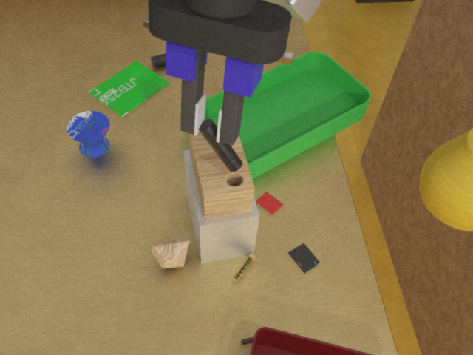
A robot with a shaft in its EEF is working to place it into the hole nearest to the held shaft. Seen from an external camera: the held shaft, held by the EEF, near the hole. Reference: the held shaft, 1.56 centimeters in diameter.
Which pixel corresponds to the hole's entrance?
(234, 179)
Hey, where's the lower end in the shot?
(235, 165)
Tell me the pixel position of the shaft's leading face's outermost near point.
(234, 171)
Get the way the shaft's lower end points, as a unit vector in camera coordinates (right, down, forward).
[0.48, 0.63, 0.61]
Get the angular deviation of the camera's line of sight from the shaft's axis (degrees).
54°
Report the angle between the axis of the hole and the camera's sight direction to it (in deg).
37°
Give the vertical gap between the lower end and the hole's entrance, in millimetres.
16 mm
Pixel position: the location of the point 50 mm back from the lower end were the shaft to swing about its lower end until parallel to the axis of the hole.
(237, 131)
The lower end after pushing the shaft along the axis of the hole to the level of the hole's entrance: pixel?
(235, 175)
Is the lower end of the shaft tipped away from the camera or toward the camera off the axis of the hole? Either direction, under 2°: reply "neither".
Toward
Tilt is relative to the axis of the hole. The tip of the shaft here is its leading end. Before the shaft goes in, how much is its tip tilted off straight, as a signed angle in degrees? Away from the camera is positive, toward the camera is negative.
-9°
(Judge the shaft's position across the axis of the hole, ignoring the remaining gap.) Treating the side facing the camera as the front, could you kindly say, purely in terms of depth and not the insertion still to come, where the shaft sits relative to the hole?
Behind it
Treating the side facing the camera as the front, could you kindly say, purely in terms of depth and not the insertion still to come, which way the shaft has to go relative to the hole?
Toward the front
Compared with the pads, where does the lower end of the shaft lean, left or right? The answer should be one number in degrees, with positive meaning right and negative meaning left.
32
